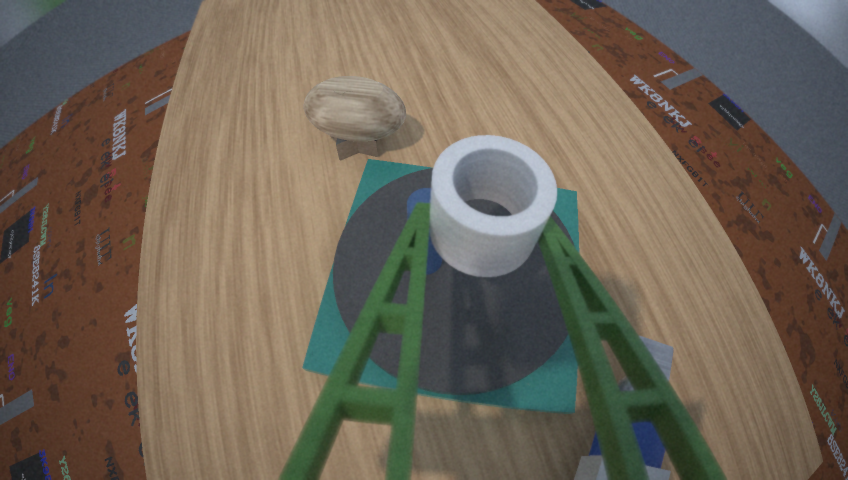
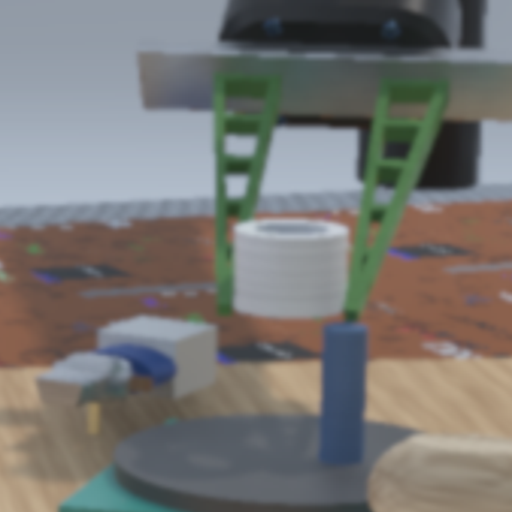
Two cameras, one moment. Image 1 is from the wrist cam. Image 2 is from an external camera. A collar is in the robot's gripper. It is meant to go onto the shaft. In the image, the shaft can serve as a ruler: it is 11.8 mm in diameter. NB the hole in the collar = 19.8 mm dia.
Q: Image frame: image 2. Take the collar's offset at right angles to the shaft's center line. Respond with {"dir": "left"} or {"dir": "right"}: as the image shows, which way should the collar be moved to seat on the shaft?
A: {"dir": "right"}
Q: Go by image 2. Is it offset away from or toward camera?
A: Away
